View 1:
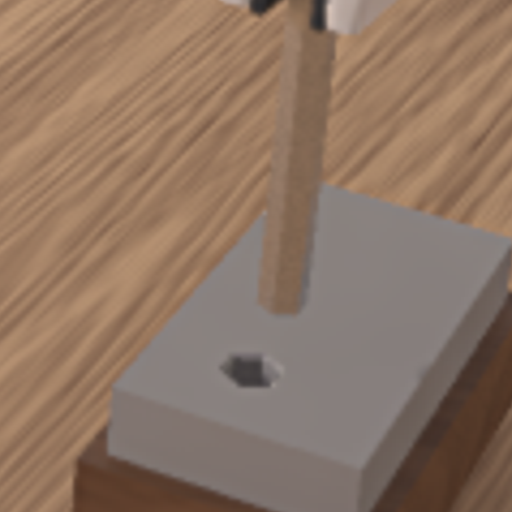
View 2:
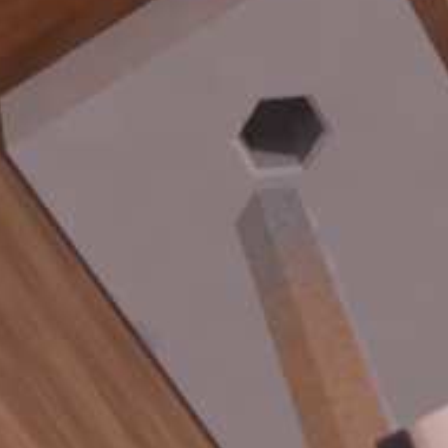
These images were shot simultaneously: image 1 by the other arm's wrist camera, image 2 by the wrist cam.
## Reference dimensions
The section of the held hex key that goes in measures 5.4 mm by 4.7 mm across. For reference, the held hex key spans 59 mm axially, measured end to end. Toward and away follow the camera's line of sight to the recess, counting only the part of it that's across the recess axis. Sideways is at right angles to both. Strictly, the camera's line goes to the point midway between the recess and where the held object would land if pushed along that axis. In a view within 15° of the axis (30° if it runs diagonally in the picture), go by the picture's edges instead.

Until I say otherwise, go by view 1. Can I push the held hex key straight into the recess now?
Not yet. Move the held hex key 2.4 mm left and 0.6 mm farther from the camera. Then push it straight in.
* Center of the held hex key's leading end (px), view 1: (281, 305)
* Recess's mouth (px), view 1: (252, 369)
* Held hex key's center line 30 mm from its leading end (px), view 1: (308, 56)
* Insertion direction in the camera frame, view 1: [-0.08, 0.91, 0.42]
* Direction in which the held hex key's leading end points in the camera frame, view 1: [-0.08, 0.91, 0.42]
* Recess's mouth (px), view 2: (281, 136)
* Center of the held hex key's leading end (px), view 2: (273, 216)
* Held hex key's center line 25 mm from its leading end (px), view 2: (347, 424)
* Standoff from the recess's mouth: 9.0 mm
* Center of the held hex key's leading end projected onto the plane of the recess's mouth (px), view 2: (252, 156)
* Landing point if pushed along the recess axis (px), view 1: (274, 375)

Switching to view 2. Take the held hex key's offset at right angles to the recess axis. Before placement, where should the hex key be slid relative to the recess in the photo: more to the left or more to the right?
It should be slid more to the right.

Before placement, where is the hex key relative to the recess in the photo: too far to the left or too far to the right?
It's too far to the left.
